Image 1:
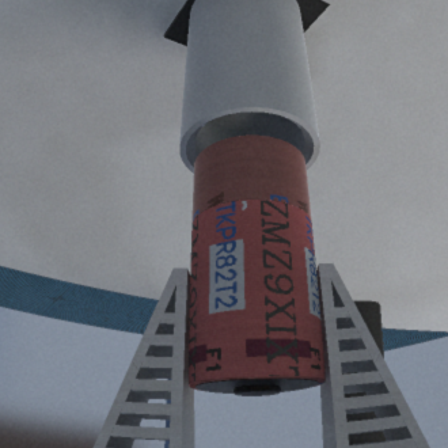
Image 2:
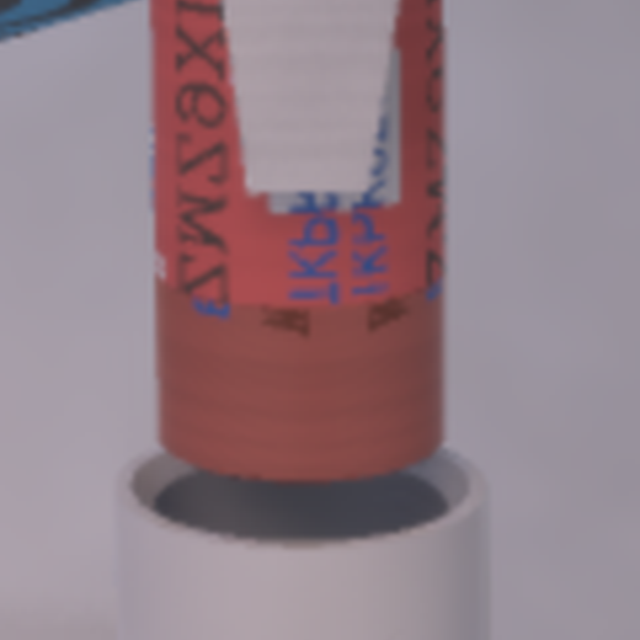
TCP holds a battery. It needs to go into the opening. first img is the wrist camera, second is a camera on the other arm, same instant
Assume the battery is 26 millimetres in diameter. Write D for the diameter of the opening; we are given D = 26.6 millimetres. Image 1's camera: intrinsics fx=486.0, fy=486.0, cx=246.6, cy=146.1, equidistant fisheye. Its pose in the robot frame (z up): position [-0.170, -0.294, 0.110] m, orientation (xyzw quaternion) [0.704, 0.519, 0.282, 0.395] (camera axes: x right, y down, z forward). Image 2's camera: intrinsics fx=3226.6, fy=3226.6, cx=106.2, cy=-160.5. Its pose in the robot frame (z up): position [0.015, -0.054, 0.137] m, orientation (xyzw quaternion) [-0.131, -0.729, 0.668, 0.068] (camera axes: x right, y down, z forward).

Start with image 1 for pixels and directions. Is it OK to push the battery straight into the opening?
Yes. It's lined up and straight, so guide it straight in.
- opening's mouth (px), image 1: (250, 152)
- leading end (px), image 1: (249, 167)
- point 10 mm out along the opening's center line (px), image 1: (251, 188)
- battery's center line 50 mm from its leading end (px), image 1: (257, 387)
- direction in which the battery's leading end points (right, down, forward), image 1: [-0.03, -0.82, 0.58]
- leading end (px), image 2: (300, 437)
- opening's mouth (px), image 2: (300, 482)
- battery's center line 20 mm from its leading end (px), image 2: (298, 221)
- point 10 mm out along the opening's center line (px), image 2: (299, 375)
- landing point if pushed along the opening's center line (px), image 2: (301, 482)
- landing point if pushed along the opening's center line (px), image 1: (249, 152)
